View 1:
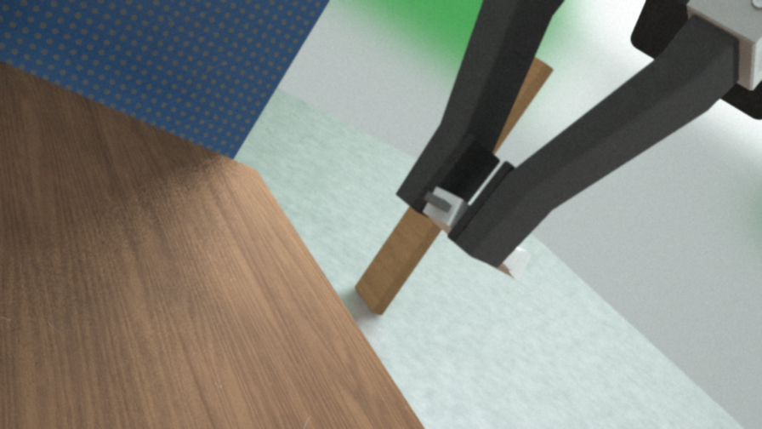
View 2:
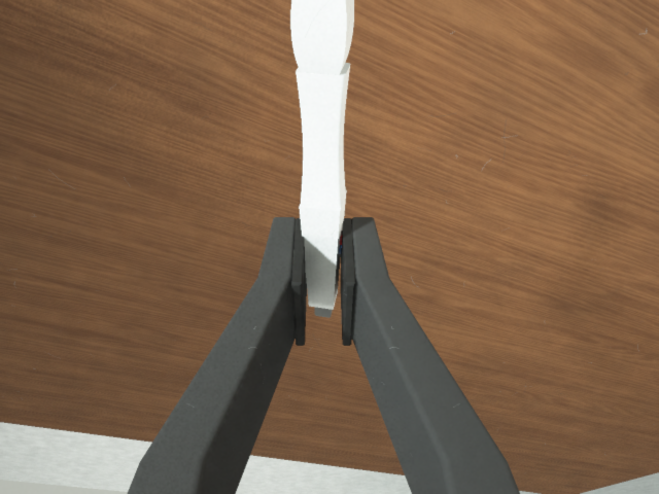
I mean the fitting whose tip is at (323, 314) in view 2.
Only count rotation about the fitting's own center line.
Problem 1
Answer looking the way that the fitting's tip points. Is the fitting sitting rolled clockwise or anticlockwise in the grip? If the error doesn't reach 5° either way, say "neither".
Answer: Clockwise
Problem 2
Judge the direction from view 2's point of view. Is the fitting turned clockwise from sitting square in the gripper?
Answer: Yes
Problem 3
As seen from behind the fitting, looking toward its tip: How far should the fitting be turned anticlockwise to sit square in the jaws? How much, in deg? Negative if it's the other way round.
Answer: +11
